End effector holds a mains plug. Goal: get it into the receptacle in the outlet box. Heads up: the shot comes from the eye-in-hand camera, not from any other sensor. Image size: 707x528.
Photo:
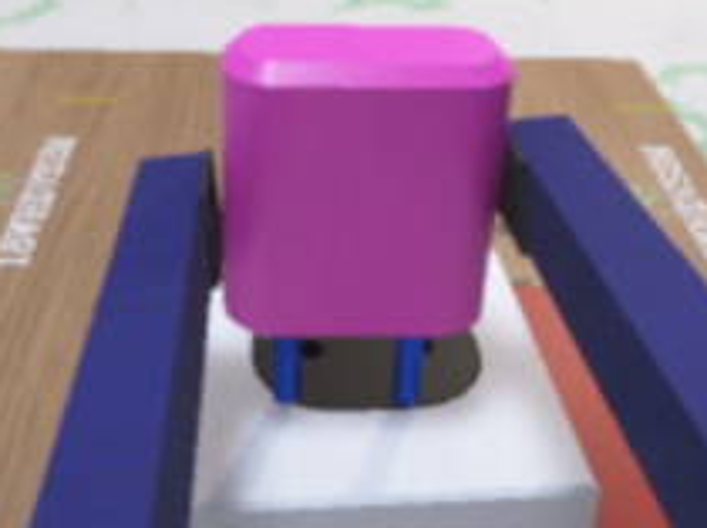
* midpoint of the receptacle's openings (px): [365, 347]
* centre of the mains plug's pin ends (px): [345, 398]
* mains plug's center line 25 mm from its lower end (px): [353, 268]
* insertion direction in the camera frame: [-0.02, 0.88, 0.48]
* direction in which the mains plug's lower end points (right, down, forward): [-0.03, 0.88, 0.47]
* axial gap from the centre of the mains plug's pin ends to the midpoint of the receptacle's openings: 1.1 mm
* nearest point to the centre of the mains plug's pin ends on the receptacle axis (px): [365, 342]
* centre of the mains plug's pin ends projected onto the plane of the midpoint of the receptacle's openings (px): [345, 403]

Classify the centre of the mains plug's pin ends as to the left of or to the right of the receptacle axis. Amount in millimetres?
2.8 mm left

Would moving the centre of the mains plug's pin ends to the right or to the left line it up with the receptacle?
right

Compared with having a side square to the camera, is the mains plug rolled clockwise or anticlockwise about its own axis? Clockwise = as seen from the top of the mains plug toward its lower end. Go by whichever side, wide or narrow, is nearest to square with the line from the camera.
anticlockwise

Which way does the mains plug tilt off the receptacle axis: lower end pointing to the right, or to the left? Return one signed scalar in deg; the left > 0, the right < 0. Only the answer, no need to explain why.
0

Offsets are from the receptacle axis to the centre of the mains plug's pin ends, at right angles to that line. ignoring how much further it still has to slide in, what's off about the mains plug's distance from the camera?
it's too close

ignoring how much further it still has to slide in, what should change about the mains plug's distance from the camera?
make it farther
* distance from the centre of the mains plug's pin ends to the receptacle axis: 14.8 mm
